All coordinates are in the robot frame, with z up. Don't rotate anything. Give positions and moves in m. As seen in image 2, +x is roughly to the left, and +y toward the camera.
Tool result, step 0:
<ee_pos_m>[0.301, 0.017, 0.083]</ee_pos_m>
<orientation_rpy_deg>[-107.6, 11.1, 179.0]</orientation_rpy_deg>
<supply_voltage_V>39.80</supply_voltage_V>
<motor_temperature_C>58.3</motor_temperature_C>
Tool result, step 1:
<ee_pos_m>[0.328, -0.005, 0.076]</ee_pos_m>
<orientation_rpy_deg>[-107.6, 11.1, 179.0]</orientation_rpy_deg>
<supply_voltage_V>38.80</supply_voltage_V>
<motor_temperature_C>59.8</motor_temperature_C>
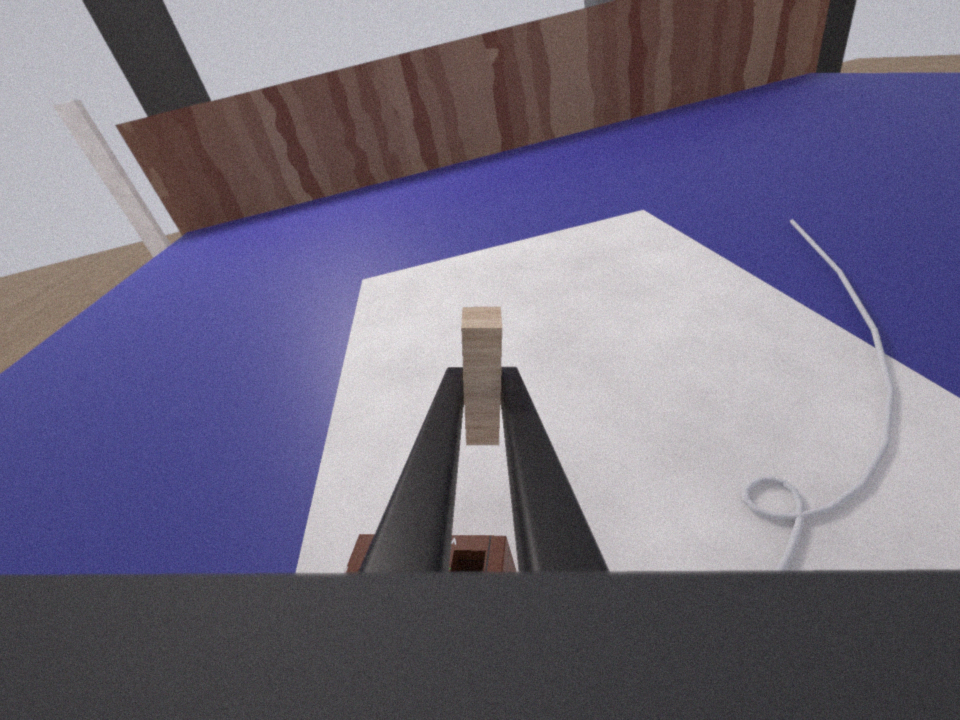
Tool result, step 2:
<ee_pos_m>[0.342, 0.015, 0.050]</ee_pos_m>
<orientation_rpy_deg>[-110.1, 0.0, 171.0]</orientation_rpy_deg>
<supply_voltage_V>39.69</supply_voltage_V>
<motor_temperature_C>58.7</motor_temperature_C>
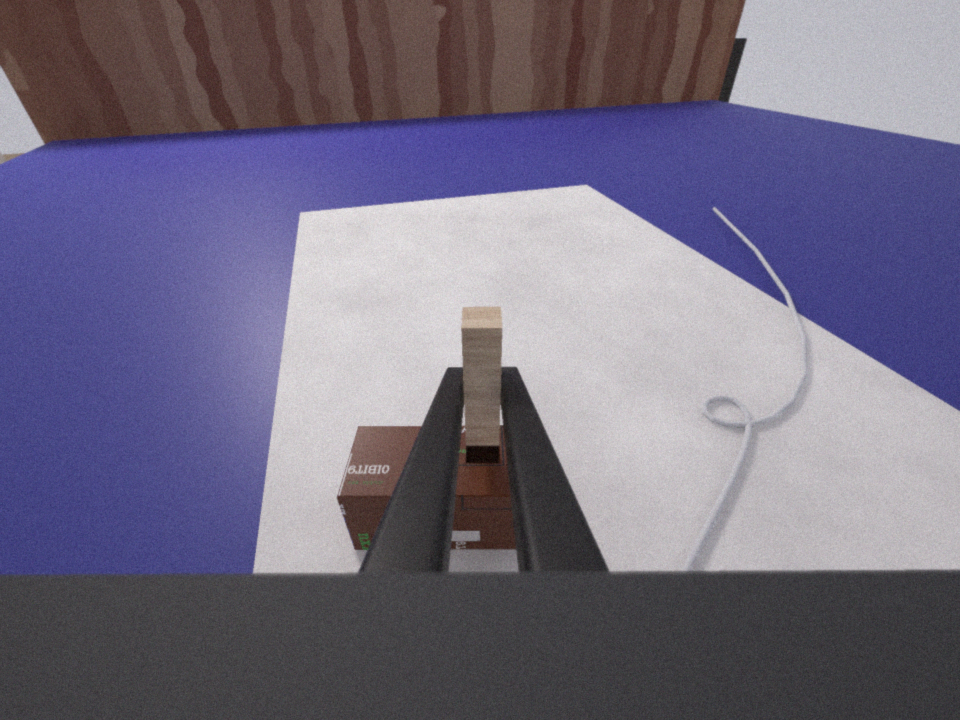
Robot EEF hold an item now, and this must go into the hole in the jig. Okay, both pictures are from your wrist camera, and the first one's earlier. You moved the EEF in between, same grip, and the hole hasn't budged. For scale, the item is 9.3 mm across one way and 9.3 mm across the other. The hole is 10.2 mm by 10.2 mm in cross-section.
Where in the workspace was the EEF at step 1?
[0.328, -0.005, 0.076]
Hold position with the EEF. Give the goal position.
[0.342, 0.015, 0.050]
